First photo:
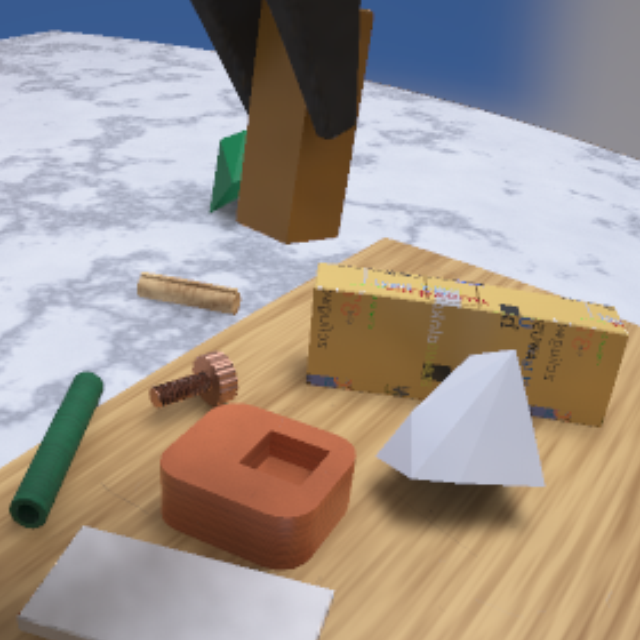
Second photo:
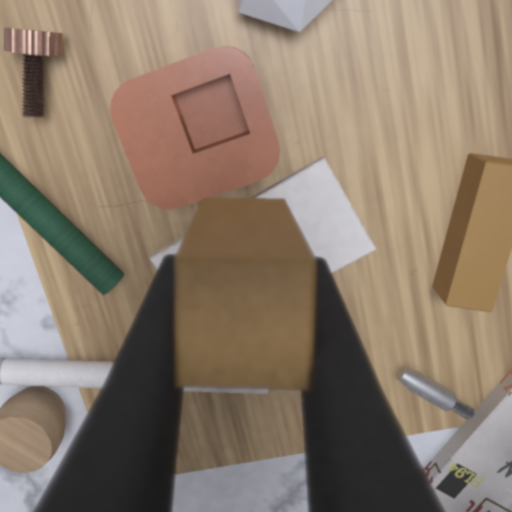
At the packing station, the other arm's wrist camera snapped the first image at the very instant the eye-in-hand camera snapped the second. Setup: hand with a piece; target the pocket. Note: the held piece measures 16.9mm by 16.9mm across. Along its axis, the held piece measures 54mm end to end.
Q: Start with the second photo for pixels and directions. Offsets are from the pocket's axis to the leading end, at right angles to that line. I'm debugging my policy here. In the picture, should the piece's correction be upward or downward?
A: Upward

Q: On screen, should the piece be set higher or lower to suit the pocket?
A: higher

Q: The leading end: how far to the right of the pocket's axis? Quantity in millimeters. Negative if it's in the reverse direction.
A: 11

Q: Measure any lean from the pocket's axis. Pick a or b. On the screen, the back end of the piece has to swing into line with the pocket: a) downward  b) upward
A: a

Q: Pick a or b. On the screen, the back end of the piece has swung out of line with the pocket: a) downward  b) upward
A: b

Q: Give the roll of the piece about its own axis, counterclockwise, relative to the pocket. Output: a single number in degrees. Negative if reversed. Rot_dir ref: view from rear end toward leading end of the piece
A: -20

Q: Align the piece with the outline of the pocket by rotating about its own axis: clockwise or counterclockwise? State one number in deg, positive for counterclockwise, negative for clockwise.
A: 20

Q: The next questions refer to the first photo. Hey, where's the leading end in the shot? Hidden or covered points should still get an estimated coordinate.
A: (286, 230)

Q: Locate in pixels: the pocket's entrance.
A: (285, 457)

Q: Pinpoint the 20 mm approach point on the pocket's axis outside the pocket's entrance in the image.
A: (289, 400)

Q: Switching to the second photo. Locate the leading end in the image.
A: (243, 237)

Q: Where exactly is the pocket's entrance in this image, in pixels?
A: (210, 114)

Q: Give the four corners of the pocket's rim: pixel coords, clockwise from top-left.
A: (170, 95), (230, 73), (250, 133), (192, 154)

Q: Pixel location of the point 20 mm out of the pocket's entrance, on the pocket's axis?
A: (206, 122)

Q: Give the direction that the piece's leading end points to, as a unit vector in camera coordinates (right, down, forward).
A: [0.05, -0.19, 0.98]

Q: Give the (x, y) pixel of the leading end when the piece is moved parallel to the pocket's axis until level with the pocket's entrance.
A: (244, 165)

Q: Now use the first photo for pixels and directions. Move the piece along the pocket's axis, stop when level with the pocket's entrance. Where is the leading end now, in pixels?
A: (268, 497)

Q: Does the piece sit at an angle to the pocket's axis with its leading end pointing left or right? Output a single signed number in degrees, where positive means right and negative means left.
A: -5

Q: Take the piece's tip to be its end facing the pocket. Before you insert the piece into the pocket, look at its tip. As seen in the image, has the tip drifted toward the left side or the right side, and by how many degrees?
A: The left side, 5 degrees
